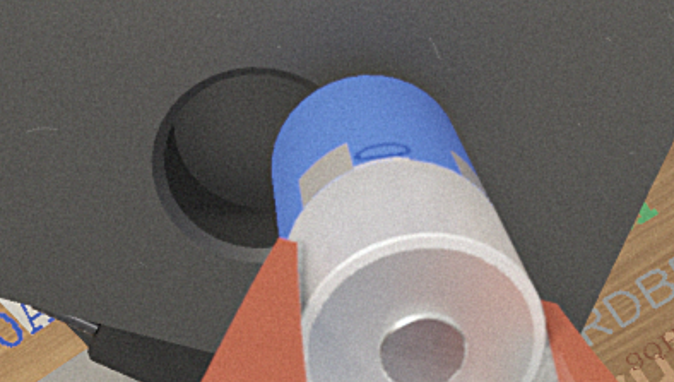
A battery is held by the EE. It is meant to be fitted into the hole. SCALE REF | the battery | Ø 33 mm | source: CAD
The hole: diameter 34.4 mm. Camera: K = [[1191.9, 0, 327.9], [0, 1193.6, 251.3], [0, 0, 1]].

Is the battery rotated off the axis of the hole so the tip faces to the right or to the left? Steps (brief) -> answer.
Tip at (365, 165)
50 mm back along its center line: (408, 307)
If it were straight, that would be at (380, 310)
The difference has a component of 28.0 px to the right
At about 7.25 px/mm, that's 28.0 / 7.25 = 3.9 mm
Its tail end leans asin(3.9 / 50) = 4° that way, so its tip points to the left
Answer: Left
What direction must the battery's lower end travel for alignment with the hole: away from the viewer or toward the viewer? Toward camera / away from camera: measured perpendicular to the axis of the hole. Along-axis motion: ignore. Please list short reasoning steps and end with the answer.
Tip at (365, 165), hole at (258, 168)
Gap along the axis ≈ 6.1 mm
Pushed straight in, it lands at (364, 151)
Its miss has a component of 17.3 px toward the viewer
Scale that way ≈ 5.13 px/mm
Offset = 17.3 / 5.13 = 3.4 mm
Answer: Away
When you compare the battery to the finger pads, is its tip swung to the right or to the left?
Left
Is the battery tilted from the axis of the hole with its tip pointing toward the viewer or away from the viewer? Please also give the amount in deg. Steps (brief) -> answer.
If it were straight, the battery would be seen about 24° from end-on
It's seen about 24° from end-on
Its tail end leans 24 - 24 = 0°
Answer: 0 degrees
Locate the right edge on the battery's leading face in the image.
(458, 162)
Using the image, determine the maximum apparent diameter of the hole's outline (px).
190
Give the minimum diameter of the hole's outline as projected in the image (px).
174
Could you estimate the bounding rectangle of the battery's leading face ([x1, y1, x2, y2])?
[272, 75, 458, 248]
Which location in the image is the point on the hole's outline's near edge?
(256, 78)
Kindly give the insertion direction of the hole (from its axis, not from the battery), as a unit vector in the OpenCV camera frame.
[-0.01, -0.46, 0.89]
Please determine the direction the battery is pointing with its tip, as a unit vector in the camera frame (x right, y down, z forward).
[-0.09, -0.46, 0.89]
